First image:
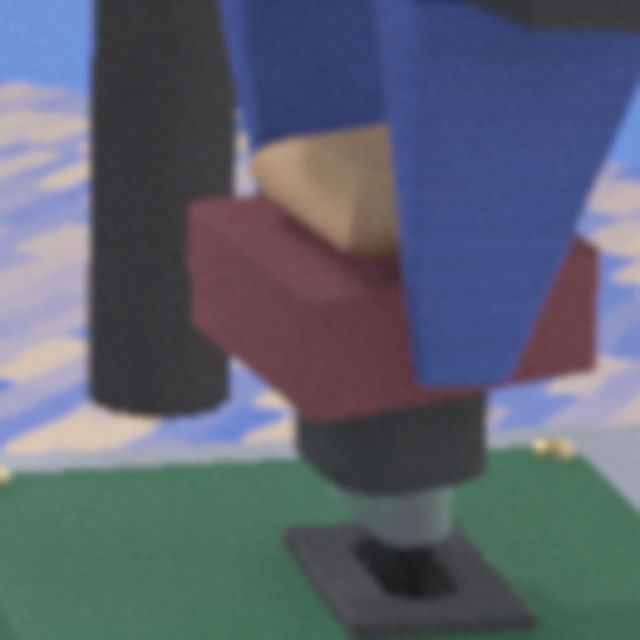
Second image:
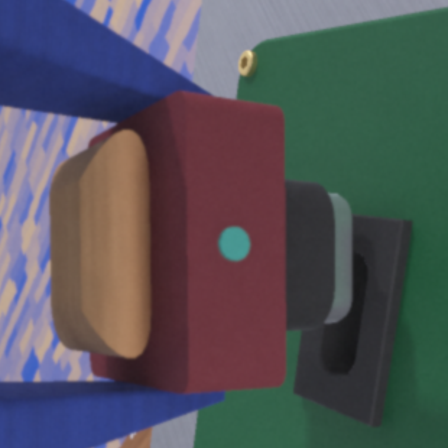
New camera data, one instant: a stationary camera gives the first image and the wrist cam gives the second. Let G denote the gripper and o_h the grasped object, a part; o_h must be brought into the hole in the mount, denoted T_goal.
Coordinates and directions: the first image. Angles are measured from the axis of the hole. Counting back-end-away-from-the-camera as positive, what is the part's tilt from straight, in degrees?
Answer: -4 degrees

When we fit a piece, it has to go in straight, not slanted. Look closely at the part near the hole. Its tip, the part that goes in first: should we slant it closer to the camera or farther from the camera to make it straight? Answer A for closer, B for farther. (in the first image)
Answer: A

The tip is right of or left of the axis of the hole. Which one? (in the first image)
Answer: left

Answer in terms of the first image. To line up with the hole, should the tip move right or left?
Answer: right

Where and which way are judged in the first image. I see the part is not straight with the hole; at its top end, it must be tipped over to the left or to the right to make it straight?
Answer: It must be tipped to the right.

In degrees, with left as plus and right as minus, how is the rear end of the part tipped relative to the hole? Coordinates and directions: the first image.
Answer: +2°

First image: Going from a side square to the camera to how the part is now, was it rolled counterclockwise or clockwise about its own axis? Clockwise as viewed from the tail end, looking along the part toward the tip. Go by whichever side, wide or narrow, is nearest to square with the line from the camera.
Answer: counterclockwise

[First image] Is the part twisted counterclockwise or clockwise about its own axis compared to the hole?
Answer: counterclockwise

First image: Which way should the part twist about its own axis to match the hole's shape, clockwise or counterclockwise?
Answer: clockwise

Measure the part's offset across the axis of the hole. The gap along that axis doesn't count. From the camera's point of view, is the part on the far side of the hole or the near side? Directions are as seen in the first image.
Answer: The far side

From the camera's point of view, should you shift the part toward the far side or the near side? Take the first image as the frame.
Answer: The near side
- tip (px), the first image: [390, 512]
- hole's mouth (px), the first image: [405, 567]
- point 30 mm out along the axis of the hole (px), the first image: [415, 347]
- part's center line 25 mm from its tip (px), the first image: [390, 337]
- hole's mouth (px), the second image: [342, 313]
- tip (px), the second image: [336, 258]
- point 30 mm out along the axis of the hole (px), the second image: [206, 306]
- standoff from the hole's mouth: 4.0 mm
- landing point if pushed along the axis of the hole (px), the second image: [352, 260]
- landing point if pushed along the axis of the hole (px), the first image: [388, 541]

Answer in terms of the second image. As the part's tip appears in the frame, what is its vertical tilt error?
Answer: Tip tilted up

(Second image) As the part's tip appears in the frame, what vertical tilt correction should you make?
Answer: Tip tilted down

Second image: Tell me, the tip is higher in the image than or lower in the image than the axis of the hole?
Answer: higher
